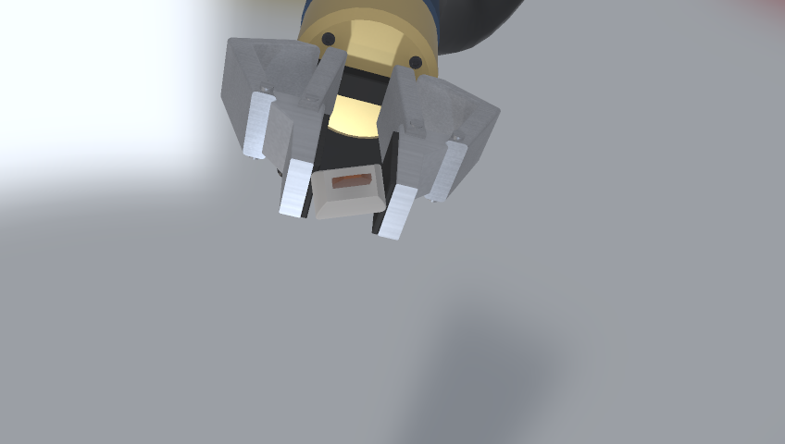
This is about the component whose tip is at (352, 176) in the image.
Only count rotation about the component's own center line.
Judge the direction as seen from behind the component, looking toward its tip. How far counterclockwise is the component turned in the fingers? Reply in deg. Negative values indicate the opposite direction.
-20
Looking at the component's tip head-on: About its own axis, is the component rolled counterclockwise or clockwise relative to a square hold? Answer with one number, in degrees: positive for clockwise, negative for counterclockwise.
-20
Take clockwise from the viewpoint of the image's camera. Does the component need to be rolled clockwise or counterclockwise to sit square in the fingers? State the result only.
clockwise
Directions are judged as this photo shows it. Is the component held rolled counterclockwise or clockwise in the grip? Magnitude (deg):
counterclockwise, 20°
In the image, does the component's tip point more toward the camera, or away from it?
toward
